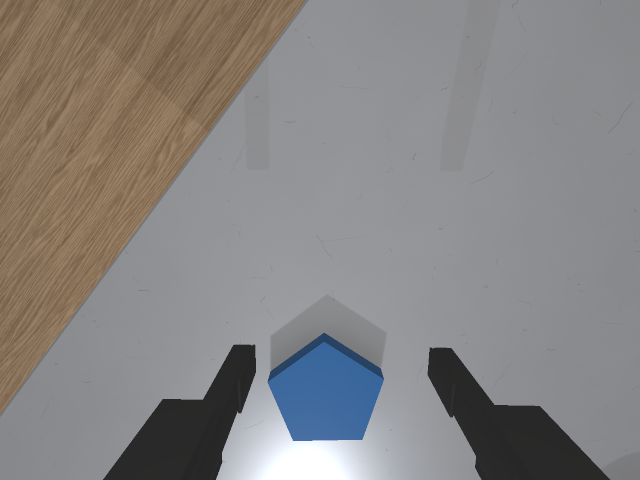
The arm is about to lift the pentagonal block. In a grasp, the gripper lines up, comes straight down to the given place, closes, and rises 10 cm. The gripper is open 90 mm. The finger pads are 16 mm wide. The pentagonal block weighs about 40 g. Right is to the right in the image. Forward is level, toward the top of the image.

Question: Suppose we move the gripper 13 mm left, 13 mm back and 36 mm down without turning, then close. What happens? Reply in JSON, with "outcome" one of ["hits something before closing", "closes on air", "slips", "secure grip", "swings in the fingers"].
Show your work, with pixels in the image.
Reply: Open fingertips: (248, 345) and (388, 347)
Their height above the table: 8 mm
Way in: clear.
The fingers overlap it by 4 mm from their tips.
They meet a corner or a slope.
That's too steep for friction to hold.
Answer: {"outcome": "slips"}
